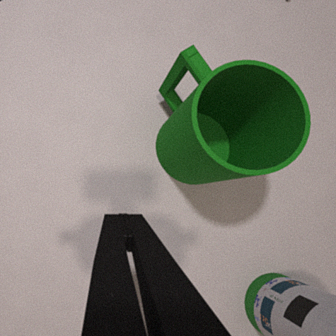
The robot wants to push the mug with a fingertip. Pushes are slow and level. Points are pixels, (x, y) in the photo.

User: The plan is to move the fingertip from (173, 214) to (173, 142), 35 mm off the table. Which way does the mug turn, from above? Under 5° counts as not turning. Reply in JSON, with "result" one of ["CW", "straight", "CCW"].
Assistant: {"result": "CW"}
